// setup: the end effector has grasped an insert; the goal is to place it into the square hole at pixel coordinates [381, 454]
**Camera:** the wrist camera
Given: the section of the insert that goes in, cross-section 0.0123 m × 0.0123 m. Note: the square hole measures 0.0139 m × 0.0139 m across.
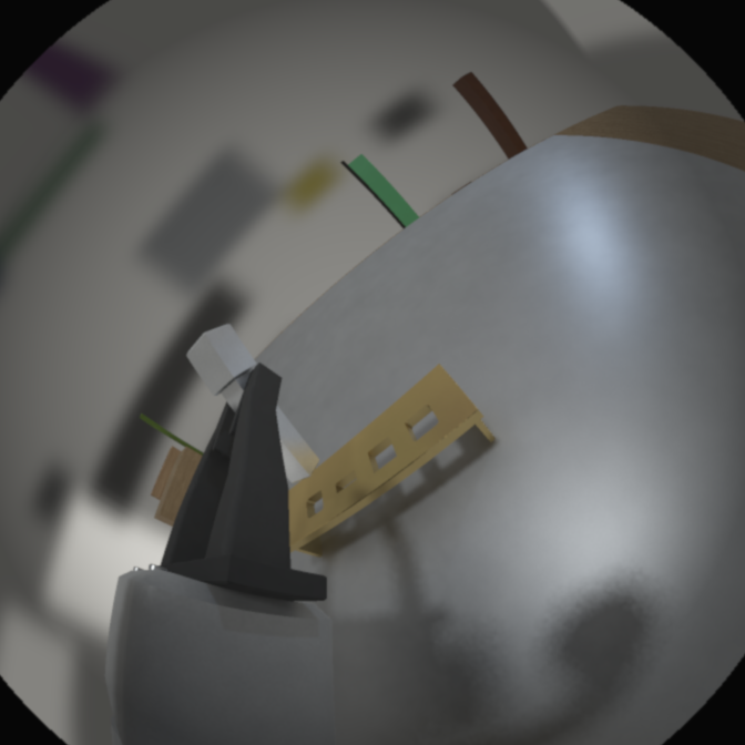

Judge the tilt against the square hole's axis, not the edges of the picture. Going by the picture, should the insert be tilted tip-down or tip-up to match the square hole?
tip-up

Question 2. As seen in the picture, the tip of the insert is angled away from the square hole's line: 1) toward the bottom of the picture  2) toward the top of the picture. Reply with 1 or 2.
1

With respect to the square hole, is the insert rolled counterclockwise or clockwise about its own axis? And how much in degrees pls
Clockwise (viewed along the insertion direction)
clockwise, 14 degrees

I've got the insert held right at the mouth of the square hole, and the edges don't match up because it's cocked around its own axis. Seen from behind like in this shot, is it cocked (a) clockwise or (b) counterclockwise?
a

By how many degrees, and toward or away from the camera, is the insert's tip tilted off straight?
12 degrees, toward the camera.

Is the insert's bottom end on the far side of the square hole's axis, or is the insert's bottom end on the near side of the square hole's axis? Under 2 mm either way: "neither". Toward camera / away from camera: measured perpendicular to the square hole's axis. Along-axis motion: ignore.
far side

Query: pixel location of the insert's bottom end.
(306, 472)

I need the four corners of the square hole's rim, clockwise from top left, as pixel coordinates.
(367, 452), (388, 435), (396, 456), (373, 473)

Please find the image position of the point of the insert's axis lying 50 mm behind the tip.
(240, 387)

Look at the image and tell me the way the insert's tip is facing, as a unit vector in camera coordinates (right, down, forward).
[0.55, 0.80, 0.22]

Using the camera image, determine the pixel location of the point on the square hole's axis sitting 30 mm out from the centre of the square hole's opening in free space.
(335, 423)

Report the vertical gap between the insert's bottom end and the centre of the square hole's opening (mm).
19.5 mm

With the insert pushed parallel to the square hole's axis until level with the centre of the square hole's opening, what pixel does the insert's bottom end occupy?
(336, 487)

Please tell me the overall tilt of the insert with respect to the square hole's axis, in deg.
23 degrees
